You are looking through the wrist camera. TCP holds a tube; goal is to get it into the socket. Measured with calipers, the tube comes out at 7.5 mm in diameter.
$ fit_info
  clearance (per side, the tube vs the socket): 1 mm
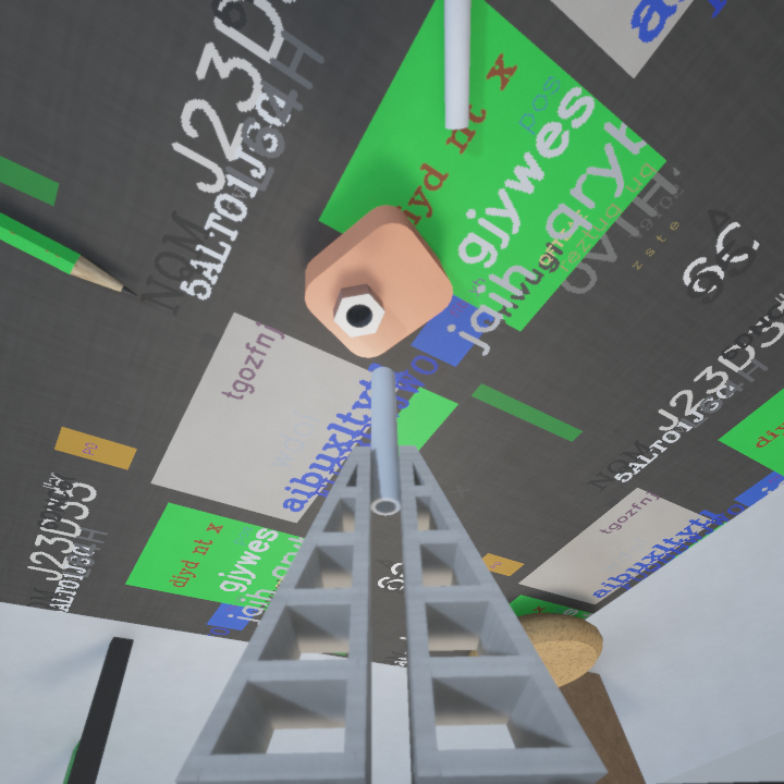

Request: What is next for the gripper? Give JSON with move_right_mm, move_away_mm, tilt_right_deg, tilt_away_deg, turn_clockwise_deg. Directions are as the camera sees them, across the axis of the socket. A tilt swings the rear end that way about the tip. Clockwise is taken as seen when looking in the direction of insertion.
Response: {"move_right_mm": -4.3, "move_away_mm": -6.5, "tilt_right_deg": 6, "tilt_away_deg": -3, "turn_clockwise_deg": 0}
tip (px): (383, 376)
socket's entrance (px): (359, 316)
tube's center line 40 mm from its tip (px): (385, 476)
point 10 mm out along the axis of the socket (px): (361, 330)
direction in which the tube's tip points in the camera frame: [-0.01, -0.68, 0.73]
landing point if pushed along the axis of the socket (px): (374, 329)
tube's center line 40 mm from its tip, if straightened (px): (401, 468)
